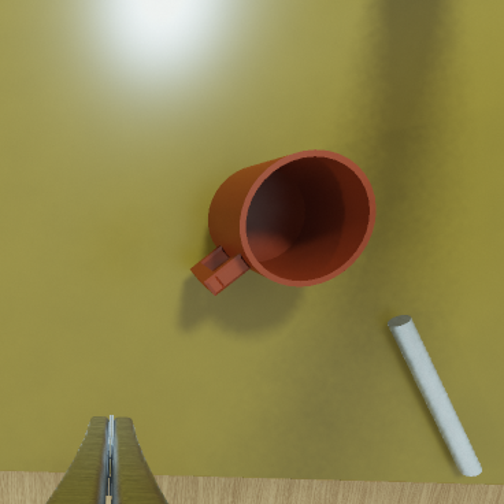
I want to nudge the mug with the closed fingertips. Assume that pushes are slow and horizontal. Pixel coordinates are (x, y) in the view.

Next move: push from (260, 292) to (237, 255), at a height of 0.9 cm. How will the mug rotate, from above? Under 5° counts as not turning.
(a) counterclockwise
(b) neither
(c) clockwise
c

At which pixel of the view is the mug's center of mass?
(267, 224)

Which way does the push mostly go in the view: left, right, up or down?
up
